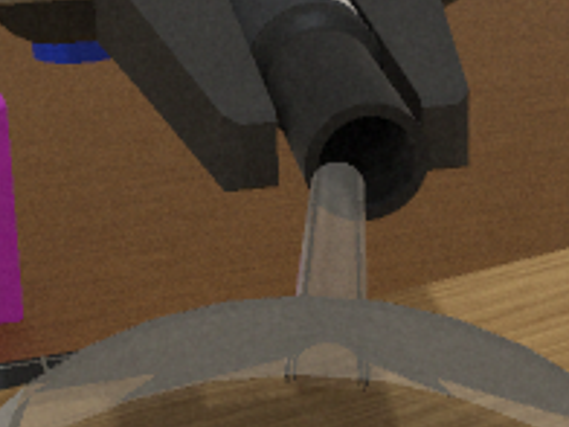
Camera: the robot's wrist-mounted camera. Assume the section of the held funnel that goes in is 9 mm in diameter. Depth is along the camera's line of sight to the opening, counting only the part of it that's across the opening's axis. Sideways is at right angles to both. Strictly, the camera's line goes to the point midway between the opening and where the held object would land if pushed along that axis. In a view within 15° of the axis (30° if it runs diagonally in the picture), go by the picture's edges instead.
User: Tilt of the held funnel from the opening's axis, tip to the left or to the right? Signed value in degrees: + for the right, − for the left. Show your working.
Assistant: Tip at [337, 186]
50 mm back along its center line: [325, 405]
If it were straight, that would be at [438, 388]
The difference has a component of 107.5 px to the left
At about 9.86 px/mm, that's 107.5 / 9.86 = 10.9 mm
Its back end leans asin(10.9 / 50) = 13° that way, so its tip points to the right
=> +13
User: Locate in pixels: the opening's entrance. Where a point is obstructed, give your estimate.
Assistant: [367, 162]
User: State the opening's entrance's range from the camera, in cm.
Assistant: 19.7 cm
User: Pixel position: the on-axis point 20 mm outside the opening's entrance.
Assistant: [403, 226]
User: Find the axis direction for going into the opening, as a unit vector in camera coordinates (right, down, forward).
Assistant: [-0.22, -0.31, 0.92]
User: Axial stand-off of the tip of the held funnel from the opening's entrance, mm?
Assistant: 5.0 mm
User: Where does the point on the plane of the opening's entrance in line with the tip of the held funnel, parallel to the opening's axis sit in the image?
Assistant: [329, 171]
